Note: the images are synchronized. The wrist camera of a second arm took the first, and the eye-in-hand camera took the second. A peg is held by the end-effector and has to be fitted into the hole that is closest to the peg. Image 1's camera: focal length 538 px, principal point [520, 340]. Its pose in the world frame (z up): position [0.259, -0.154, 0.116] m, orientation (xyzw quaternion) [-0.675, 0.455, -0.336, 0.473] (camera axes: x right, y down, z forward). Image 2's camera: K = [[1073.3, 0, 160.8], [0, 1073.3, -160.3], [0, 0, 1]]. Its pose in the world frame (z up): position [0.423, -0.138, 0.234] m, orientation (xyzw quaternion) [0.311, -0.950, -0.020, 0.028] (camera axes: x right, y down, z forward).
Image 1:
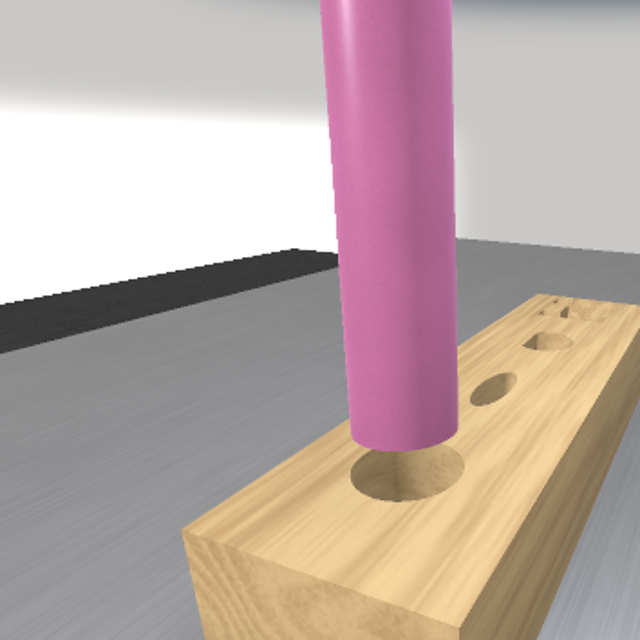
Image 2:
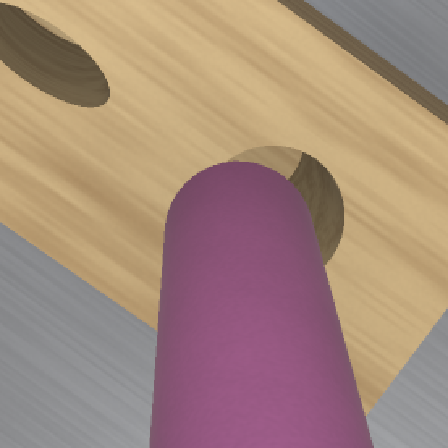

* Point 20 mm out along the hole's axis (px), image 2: [289, 268]
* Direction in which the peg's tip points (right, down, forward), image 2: [0.03, -0.05, 1.00]
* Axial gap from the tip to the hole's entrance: 7.1 mm
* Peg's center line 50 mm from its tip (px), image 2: [254, 396]
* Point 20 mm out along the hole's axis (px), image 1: [404, 391]
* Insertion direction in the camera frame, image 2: [-0.04, -0.06, 1.00]
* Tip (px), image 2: [238, 234]
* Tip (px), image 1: [405, 427]
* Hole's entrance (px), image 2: [271, 217]
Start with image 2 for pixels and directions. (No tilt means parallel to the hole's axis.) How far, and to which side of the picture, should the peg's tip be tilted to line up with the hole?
4° to the left
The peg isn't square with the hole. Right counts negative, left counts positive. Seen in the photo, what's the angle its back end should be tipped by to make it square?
-4°
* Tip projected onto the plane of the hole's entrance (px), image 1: [407, 453]
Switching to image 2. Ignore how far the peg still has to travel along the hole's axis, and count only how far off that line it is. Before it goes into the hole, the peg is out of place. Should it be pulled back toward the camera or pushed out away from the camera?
Pushed out
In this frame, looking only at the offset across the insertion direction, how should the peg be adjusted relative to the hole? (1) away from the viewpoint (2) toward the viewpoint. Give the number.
1
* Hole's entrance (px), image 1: [408, 467]
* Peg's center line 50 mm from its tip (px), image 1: [396, 219]
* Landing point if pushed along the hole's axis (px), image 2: [234, 217]
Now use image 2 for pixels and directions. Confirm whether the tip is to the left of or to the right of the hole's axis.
Left
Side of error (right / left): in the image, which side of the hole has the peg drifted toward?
Left
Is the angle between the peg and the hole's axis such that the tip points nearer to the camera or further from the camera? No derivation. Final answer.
Further
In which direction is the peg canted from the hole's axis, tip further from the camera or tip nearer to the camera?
Further
